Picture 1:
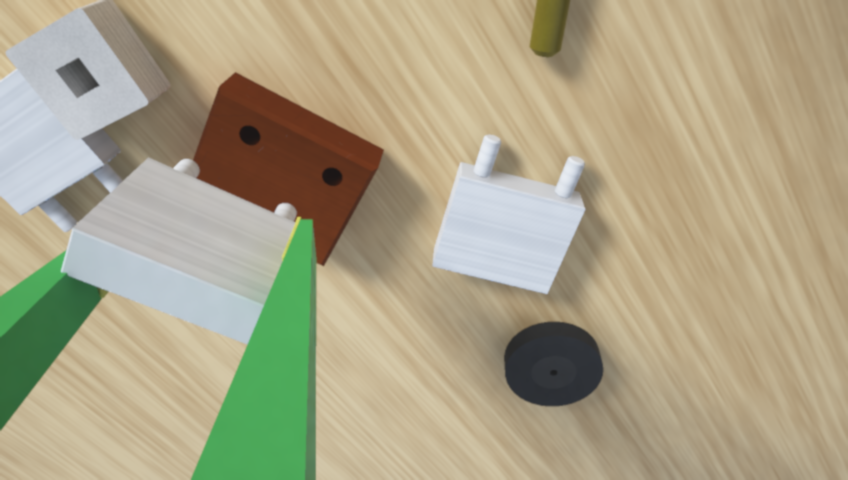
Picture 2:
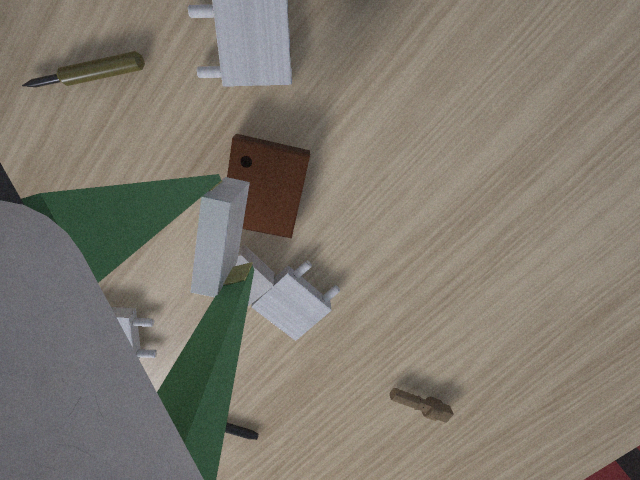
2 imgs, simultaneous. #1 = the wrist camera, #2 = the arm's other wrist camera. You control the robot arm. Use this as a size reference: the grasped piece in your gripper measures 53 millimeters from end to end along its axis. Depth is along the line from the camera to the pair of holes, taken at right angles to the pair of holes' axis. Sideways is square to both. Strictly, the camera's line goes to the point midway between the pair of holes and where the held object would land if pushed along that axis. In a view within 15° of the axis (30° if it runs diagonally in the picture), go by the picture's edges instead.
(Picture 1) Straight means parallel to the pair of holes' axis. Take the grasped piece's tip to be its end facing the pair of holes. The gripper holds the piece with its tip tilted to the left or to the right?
The tip is tilted to the left.
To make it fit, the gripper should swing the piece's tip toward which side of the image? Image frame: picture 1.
Right
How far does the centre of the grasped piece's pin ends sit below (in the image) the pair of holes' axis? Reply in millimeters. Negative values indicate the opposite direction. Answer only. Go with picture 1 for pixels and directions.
-1.6
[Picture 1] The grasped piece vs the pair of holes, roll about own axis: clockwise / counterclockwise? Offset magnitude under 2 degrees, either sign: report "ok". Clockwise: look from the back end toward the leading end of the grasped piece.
ok
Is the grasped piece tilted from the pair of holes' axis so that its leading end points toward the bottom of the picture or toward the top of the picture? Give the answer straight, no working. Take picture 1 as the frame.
down
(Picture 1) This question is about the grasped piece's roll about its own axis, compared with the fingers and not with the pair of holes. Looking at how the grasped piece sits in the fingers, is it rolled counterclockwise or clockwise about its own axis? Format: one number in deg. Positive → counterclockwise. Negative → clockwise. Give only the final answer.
-27.8
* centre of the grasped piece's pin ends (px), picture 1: (238, 190)
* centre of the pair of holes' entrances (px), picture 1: (291, 156)
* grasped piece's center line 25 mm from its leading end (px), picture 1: (212, 231)
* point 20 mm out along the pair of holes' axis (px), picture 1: (274, 183)
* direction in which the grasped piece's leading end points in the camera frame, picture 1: [0.00, -0.49, 0.87]
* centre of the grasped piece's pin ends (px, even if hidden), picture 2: (237, 213)
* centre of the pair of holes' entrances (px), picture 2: (242, 185)
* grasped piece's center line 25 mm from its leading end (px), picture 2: (226, 228)
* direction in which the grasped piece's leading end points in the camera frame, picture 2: [0.01, -0.35, 0.94]
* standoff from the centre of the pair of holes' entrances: 28.0 mm
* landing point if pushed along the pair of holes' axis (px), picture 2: (244, 198)
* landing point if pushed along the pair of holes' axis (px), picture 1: (267, 151)
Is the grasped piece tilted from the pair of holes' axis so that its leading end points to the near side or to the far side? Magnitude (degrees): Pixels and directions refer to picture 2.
1.1 degrees to the far side
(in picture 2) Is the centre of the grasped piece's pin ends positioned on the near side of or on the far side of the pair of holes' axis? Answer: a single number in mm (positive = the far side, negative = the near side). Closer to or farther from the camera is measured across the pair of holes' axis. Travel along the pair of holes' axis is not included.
6.9
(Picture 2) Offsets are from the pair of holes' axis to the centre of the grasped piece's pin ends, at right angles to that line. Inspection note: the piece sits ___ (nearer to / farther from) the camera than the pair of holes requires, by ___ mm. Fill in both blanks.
Farther from, 6.9 mm
